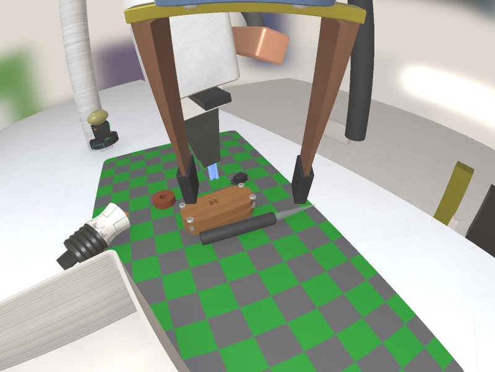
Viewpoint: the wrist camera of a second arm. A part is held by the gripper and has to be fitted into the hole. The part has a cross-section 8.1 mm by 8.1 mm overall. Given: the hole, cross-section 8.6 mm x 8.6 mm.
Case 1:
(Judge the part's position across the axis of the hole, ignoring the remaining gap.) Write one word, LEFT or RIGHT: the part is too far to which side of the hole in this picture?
RIGHT
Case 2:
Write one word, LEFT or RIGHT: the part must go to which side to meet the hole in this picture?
LEFT
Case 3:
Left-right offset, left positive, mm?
-3.6 mm
